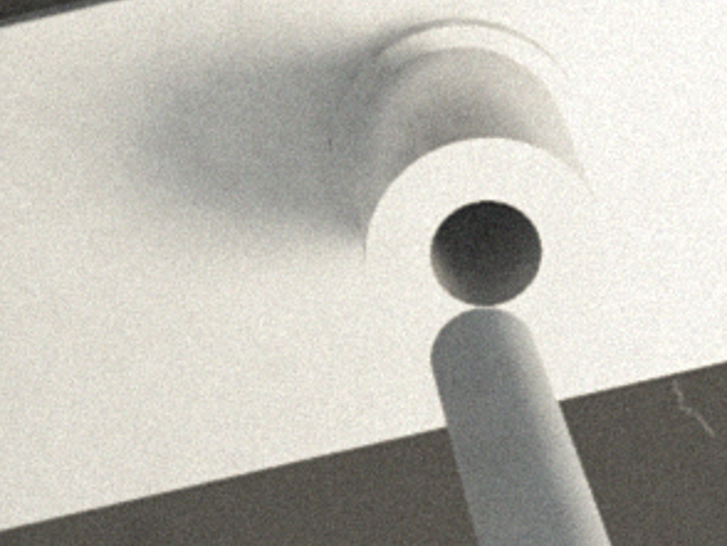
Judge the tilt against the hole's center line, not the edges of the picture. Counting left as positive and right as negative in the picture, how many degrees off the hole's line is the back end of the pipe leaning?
-1.9°

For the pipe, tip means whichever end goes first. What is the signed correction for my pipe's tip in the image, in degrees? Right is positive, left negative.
1.9°

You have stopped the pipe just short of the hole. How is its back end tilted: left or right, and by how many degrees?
Right, 1.9°

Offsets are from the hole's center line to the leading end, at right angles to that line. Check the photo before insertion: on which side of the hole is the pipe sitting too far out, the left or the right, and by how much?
The left, 2 mm

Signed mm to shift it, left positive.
-2 mm

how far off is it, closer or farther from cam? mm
closer, 2 mm

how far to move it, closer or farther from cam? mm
farther, 2 mm
